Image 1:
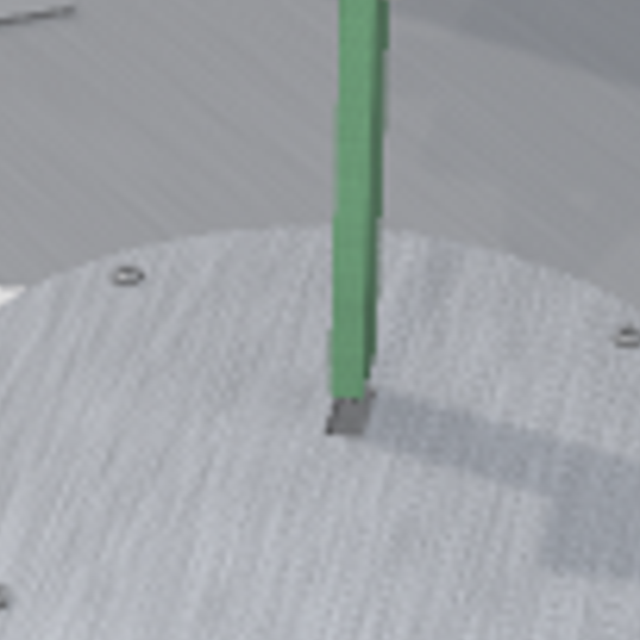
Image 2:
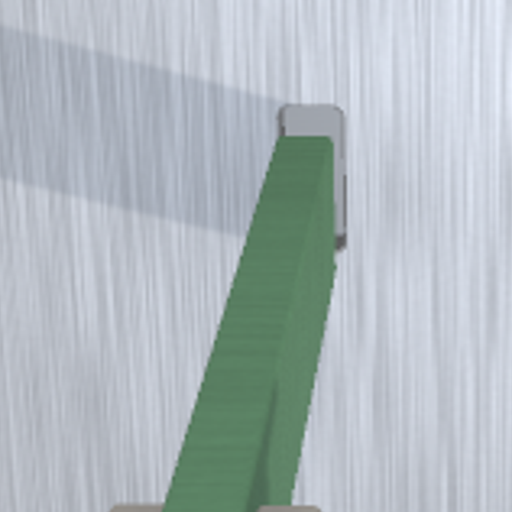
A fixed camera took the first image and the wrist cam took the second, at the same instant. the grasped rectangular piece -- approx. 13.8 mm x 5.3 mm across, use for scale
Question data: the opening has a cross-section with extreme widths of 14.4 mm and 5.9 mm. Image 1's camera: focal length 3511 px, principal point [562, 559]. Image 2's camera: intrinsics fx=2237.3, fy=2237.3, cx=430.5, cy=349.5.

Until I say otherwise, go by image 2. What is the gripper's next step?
It's lined up and straight, so slide it straight in.
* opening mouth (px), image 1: [351, 409]
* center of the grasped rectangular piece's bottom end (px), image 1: [352, 376]
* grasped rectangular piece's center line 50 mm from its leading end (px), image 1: [361, 103]
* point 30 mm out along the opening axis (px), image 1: [356, 252]
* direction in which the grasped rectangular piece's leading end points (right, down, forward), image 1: [-0.06, 0.79, 0.61]
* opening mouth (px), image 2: [312, 180]
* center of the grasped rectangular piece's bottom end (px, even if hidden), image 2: [307, 204]
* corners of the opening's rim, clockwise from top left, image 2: [279, 108], [341, 108], [344, 251], [284, 250]
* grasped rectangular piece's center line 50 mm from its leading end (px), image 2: [252, 426]
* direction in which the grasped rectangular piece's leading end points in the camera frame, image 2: [0.03, -0.39, 0.92]
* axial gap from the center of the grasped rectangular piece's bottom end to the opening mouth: 6.3 mm
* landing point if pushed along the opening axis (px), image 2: [312, 183]
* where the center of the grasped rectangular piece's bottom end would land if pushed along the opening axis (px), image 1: [351, 408]
